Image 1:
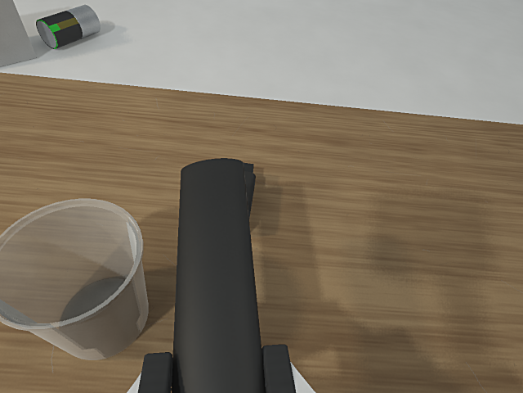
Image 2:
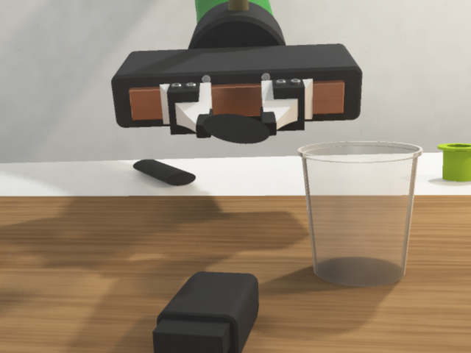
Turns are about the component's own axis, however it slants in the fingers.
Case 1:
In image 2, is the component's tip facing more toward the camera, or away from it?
Toward
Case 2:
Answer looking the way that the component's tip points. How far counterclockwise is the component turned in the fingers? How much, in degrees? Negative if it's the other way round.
11.3
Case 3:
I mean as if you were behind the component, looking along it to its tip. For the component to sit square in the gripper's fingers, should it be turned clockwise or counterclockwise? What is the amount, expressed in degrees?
11.3° clockwise
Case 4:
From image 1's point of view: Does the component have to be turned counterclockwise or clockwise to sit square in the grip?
Clockwise
